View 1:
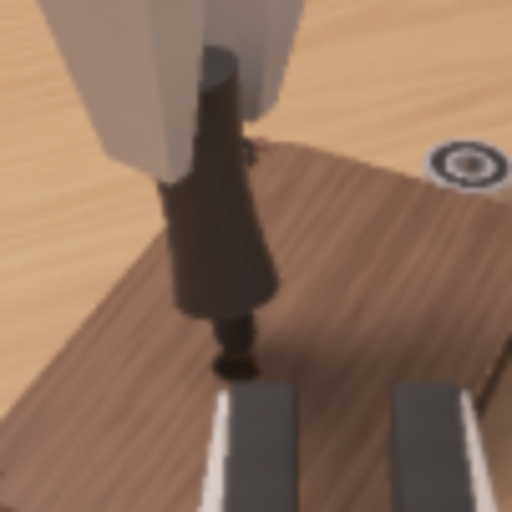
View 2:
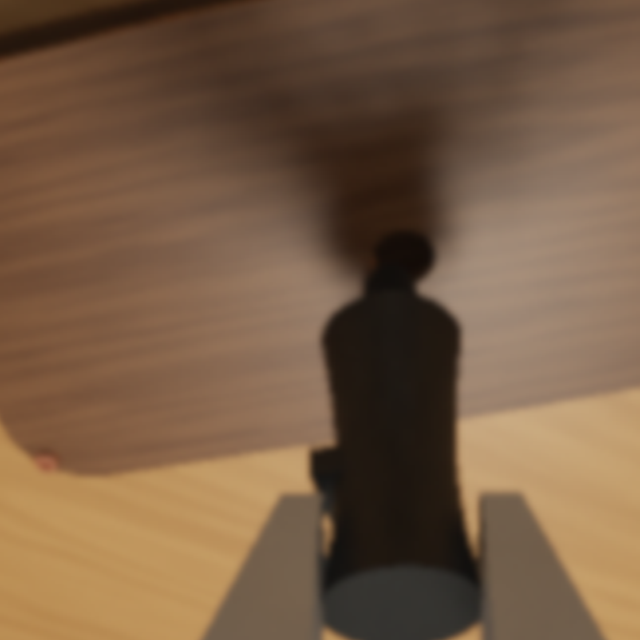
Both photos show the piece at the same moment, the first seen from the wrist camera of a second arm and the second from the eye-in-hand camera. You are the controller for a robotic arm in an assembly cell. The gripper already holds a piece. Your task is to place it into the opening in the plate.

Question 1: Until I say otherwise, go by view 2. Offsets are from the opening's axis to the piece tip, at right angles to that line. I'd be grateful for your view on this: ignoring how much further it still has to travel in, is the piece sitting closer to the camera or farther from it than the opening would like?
farther
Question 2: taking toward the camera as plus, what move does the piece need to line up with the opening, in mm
+1.4 mm
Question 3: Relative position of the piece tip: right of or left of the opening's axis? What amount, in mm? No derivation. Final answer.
2.3 mm left
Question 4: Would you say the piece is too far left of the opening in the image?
Yes
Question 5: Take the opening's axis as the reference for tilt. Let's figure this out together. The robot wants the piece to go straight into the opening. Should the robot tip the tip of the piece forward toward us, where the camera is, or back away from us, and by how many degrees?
Back away from us, 13 degrees.
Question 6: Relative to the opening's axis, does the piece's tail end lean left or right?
right
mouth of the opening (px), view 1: (236, 366)
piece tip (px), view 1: (238, 344)
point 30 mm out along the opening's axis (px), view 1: (240, 239)
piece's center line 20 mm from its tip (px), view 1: (219, 255)
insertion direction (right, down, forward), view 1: [-0.05, 0.69, 0.72]
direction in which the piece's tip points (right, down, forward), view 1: [0.15, 0.76, 0.63]
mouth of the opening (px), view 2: (404, 258)
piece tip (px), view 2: (389, 277)
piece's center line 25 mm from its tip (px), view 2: (394, 409)
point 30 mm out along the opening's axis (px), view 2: (406, 378)
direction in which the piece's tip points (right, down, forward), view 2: [-0.02, -0.72, 0.70]
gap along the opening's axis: 3.2 mm
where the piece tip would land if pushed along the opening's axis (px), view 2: (389, 266)
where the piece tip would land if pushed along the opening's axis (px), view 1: (238, 356)
